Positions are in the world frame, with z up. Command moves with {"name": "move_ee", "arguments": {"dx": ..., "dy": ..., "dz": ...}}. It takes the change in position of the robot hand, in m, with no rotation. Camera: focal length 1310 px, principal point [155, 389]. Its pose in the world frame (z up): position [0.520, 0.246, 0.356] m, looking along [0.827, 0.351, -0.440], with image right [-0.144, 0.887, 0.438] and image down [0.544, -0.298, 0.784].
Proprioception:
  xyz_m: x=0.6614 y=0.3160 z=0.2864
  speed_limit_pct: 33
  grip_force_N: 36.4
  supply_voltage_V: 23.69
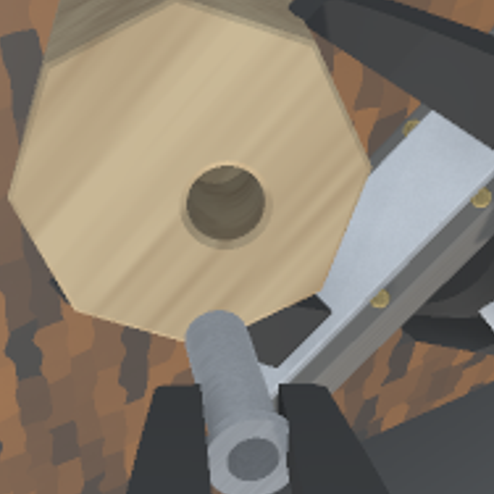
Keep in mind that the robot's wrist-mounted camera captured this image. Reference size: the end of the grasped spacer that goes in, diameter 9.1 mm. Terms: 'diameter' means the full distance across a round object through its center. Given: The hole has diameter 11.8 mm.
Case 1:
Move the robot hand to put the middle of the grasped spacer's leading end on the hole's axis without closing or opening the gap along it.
{"name": "move_ee", "arguments": {"dx": -0.0118, "dy": 0.0034, "dz": -0.0056}}

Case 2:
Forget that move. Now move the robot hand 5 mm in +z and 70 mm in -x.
{"name": "move_ee", "arguments": {"dx": -0.0700, "dy": 0.0000, "dz": 0.0050}}

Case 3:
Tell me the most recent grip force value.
36.4 N
